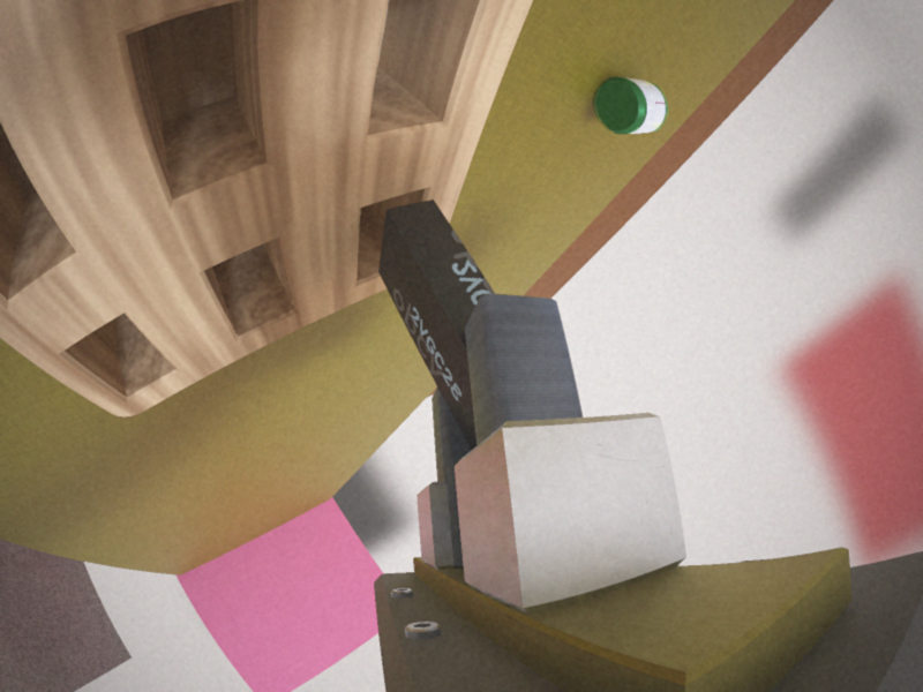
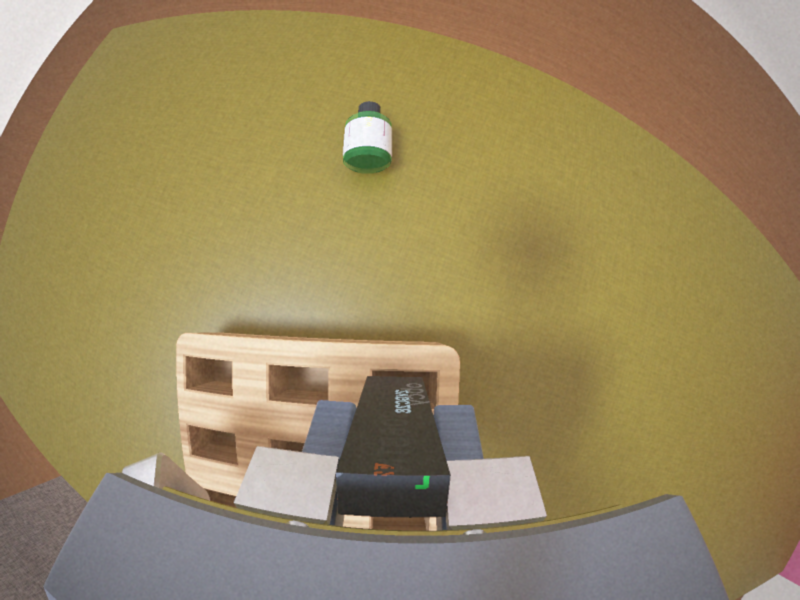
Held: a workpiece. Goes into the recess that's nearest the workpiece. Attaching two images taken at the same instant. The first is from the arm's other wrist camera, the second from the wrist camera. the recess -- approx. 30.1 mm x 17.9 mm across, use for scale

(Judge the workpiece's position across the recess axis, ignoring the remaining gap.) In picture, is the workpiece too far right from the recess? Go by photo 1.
Yes
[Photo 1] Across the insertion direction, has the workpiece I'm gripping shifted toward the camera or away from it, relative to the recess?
It has shifted toward the camera.
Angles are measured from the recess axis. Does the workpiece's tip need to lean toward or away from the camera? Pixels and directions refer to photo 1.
It needs to lean toward the camera.
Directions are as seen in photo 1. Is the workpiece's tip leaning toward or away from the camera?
It's leaning away from the camera.
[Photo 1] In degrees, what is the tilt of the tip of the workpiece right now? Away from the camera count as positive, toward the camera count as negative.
+3°
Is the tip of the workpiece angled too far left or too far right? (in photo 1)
Too far right
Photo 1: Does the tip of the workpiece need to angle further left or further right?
Further left
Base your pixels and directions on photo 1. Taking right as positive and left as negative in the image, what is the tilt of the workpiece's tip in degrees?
6°
